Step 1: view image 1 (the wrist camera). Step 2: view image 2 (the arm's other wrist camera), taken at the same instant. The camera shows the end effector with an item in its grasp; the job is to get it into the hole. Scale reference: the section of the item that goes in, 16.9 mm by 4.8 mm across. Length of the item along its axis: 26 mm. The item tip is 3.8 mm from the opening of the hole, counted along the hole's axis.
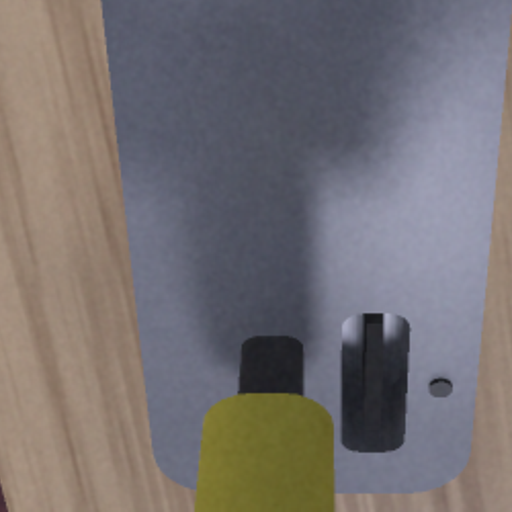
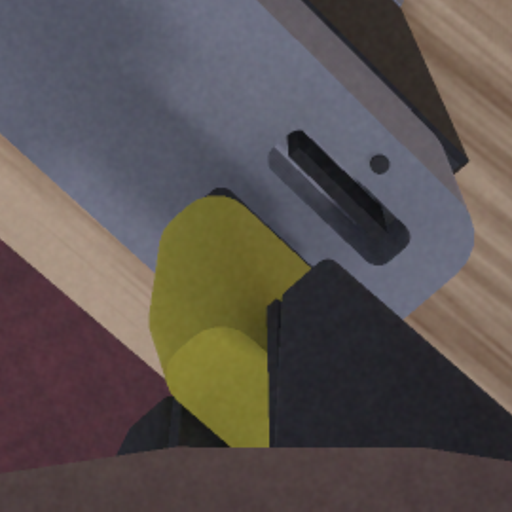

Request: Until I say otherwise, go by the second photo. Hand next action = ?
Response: Move the item 8 mm right and 3 mm toward the camera. Then push it straight in.
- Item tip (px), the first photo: (274, 404)
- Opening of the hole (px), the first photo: (374, 386)
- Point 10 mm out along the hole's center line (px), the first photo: (378, 495)
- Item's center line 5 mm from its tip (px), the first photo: (272, 460)
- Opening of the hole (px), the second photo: (339, 199)
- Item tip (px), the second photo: (263, 251)
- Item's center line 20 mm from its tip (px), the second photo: (267, 374)
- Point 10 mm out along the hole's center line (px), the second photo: (347, 247)
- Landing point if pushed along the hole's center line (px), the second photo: (263, 233)
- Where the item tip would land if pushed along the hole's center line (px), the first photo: (276, 364)
